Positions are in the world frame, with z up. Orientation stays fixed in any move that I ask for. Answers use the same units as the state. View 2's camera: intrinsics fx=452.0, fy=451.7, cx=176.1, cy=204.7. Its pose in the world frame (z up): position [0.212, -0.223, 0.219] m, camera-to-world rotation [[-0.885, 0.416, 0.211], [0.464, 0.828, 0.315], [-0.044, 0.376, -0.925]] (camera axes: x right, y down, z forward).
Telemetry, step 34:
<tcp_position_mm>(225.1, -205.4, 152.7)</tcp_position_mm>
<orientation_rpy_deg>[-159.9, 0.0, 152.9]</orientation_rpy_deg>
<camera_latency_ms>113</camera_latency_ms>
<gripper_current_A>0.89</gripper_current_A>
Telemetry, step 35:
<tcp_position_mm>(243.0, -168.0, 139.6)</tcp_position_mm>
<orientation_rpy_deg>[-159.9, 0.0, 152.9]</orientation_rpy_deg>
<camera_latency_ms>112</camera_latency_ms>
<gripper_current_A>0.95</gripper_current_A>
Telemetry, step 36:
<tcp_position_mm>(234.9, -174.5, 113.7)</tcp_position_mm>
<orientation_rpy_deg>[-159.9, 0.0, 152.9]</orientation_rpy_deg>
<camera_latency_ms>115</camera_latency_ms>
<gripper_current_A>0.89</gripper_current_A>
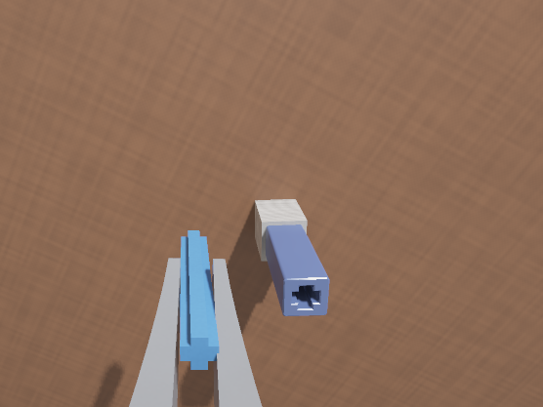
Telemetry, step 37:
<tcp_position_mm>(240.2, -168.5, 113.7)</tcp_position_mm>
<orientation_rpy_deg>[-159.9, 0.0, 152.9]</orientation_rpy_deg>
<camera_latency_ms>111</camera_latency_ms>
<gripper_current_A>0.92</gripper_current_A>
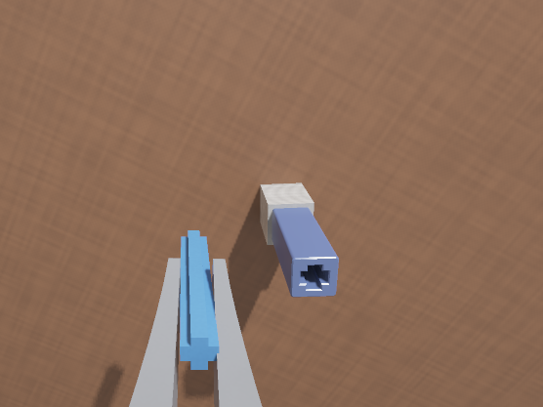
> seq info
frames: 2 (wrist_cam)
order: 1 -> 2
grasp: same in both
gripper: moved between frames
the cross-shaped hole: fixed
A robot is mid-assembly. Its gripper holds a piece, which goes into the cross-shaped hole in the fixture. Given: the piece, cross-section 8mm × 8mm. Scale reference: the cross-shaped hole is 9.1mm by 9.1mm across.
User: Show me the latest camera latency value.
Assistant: 111 ms
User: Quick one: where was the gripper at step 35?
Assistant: (243.0, -168.0, 139.6)
